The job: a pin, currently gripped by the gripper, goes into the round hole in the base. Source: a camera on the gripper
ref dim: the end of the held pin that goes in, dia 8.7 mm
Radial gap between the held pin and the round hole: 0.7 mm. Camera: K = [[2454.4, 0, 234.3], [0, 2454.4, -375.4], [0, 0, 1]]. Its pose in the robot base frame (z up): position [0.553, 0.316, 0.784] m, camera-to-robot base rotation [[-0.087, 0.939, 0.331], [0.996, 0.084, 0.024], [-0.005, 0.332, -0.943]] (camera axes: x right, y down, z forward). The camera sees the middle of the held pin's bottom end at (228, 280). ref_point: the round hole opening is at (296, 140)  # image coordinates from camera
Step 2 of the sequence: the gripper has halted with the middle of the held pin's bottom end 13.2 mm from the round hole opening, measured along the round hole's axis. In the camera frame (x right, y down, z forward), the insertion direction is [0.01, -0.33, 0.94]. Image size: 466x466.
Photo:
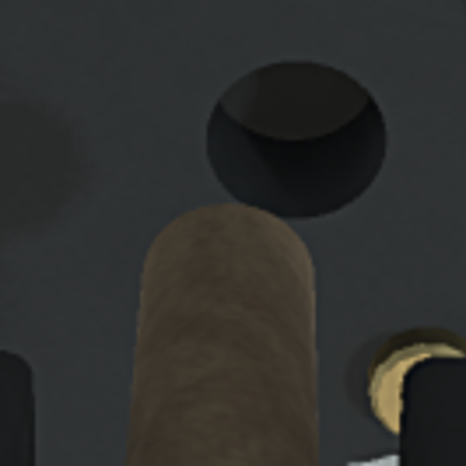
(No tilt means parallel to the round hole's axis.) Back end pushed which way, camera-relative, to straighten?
Away from the camera.

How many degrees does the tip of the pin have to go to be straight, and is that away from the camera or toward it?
2°, toward the camera

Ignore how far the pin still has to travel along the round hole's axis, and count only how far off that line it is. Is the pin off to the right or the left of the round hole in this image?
The left

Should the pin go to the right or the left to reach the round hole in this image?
The right

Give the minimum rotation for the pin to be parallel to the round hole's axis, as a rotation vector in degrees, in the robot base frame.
[-1, 2, 0]

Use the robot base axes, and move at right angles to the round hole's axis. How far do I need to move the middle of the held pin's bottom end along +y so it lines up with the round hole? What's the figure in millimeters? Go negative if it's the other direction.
4

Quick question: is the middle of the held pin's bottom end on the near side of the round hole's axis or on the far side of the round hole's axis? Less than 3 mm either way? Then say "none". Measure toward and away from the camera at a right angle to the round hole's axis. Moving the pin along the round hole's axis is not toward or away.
none
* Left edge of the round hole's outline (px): (205, 141)
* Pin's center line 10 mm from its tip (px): (224, 397)
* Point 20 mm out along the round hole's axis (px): (304, 362)
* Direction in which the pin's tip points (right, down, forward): [0.02, -0.29, 0.96]
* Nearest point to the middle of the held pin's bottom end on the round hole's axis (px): (301, 280)
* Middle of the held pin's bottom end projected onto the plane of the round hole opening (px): (230, 140)
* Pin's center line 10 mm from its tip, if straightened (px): (226, 405)
